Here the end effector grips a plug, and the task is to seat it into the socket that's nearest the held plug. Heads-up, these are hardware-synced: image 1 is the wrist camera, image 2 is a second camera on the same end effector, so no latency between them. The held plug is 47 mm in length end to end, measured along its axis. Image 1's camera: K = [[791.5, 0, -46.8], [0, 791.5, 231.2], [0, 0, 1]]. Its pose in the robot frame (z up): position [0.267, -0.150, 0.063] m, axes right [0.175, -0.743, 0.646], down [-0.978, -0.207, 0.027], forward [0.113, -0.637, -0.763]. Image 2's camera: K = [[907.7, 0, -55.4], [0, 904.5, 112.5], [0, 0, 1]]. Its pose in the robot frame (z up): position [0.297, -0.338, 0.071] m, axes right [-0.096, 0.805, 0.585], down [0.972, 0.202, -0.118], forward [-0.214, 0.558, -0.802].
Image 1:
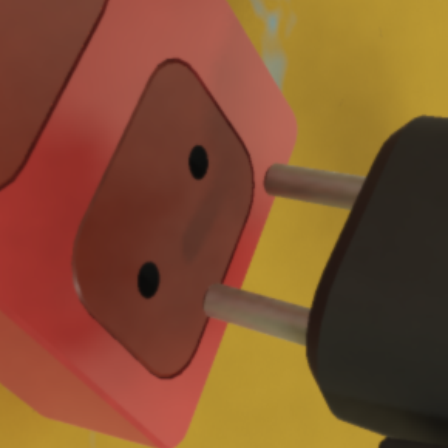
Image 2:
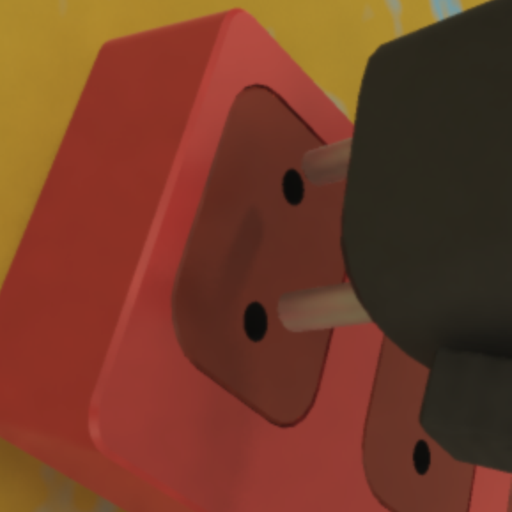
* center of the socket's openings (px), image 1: (174, 219)
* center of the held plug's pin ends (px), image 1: (240, 237)
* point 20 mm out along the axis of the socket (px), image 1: (326, 222)
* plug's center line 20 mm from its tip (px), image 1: (408, 275)
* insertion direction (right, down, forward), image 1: [-0.65, -0.03, 0.76]
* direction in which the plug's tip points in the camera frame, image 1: [-0.70, -0.21, 0.68]
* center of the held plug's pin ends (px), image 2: (300, 237)
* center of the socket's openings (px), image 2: (275, 252)
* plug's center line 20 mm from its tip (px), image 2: (465, 200)
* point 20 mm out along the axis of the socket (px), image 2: (439, 253)
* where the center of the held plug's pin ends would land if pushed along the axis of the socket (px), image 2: (250, 238)
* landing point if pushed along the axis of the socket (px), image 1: (194, 235)

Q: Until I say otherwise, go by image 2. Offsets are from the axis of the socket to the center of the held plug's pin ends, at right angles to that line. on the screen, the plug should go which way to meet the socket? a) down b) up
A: a

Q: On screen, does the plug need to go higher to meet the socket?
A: No

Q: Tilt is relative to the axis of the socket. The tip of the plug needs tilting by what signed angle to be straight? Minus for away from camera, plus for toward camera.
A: +6.2°

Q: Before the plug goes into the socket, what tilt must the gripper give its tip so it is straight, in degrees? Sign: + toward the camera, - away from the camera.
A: +6.2°

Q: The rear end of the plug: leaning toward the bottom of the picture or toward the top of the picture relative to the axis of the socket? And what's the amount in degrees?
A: up, 10.0 degrees

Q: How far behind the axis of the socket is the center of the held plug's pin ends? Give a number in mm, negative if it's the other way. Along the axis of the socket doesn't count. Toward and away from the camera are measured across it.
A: -4.9

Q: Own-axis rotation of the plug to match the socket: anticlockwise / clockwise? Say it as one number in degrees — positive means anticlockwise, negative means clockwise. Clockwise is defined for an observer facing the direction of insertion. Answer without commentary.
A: -0.6

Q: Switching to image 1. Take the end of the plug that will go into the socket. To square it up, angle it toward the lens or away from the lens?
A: Away from the lens

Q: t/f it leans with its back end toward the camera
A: false
